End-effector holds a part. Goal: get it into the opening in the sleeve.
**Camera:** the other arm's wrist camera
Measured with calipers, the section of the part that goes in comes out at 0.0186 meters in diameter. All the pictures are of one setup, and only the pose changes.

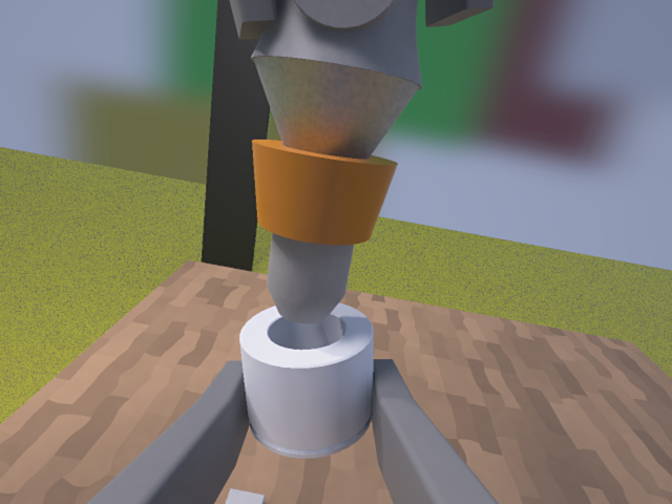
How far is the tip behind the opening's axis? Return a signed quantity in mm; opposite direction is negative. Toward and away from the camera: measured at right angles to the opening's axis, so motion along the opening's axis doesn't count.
-1.9
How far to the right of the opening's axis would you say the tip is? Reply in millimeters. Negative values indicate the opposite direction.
-0.8

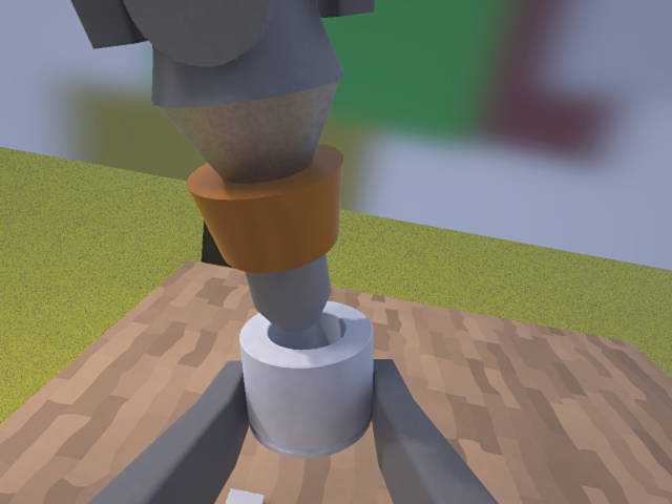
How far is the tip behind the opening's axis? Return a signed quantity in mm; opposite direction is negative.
-0.2
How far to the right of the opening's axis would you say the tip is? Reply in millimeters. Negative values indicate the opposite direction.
-2.4

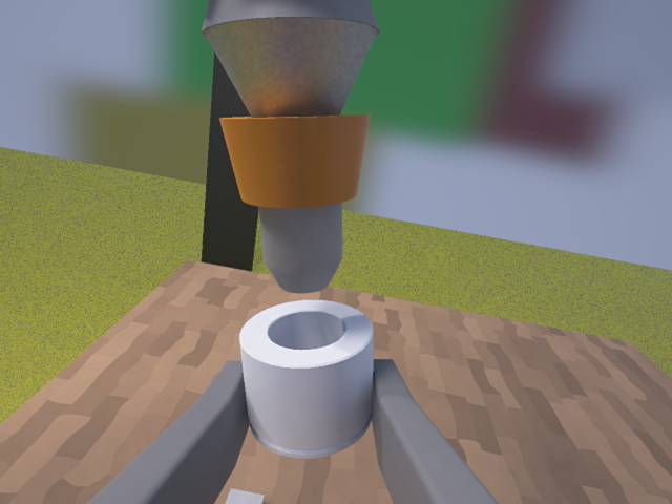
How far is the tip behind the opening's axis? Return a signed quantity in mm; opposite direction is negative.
0.0
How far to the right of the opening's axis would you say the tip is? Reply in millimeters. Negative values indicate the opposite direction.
0.0

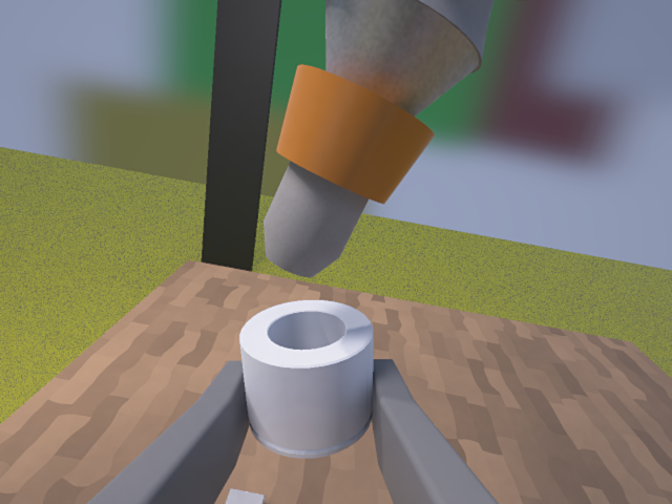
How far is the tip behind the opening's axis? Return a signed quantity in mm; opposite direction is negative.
-3.8
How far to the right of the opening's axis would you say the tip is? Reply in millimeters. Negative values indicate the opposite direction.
-3.0

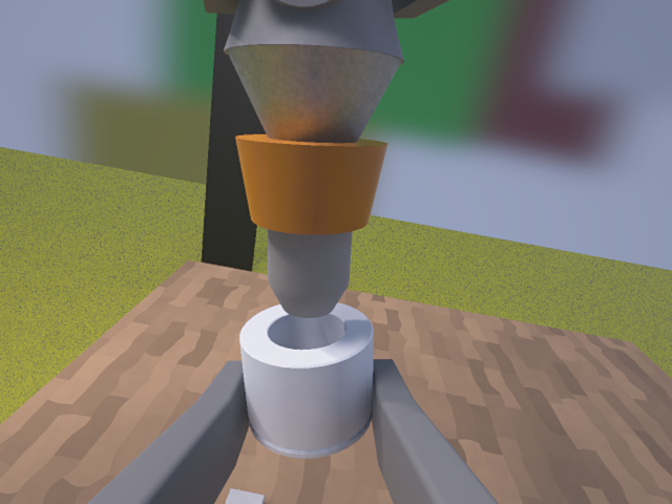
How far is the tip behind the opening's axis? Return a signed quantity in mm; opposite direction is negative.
-3.4
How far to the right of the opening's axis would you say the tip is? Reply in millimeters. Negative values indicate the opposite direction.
0.5

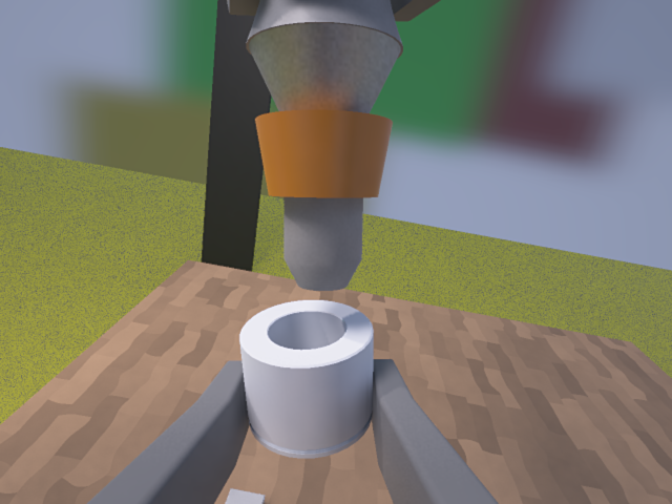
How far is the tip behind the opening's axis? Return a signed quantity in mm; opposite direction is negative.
0.9
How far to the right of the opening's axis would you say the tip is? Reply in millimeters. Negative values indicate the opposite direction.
4.3
